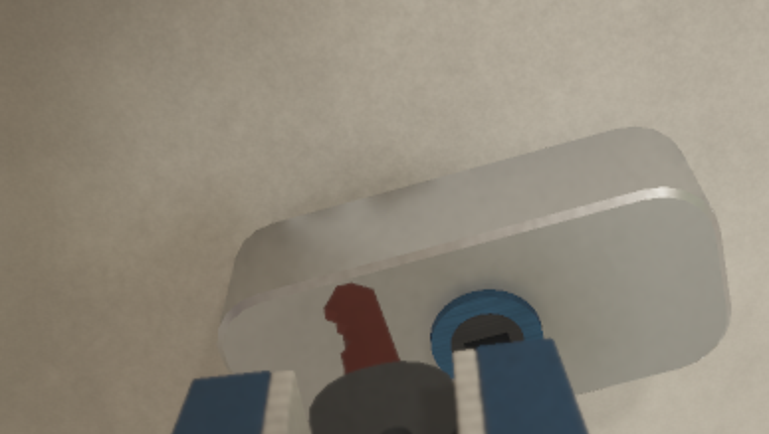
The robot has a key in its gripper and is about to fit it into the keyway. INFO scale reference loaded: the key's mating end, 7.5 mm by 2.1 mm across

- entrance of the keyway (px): (487, 343)
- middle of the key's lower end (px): (345, 290)
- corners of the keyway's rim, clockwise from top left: (463, 343), (507, 331), (511, 343), (467, 355)
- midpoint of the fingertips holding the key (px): (387, 429)
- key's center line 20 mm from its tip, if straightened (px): (339, 379)
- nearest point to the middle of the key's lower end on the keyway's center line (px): (498, 427)
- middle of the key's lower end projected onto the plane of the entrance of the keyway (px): (350, 212)
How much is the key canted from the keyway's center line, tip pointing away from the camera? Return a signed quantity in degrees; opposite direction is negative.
3
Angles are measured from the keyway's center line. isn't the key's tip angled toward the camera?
no
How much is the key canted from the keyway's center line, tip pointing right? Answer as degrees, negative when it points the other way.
-12
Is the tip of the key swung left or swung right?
It's swung left.
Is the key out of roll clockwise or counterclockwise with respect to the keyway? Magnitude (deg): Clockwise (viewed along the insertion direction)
10° clockwise
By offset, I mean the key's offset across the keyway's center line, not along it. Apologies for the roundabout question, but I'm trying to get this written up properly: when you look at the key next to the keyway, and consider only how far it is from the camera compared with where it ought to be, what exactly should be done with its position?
Move it farther from the camera
